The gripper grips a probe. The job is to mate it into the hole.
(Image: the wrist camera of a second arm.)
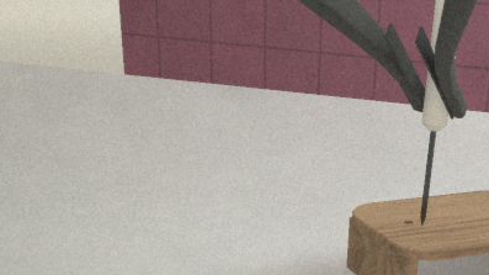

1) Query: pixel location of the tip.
[422, 225]
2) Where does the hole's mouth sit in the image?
[408, 222]
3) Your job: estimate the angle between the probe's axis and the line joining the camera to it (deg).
73°
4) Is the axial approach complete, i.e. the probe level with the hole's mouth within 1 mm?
Yes
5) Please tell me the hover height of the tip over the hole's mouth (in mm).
0.2 mm
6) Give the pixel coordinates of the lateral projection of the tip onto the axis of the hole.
[408, 221]
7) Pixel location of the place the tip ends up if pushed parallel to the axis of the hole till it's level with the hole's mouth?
[422, 226]
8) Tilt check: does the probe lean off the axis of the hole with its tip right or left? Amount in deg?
Left, 1°
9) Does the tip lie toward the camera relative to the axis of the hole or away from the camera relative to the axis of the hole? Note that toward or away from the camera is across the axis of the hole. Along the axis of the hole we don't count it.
Toward
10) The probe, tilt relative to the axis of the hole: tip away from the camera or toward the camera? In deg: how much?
Toward, 2°
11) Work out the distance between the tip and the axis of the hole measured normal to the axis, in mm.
5.2 mm
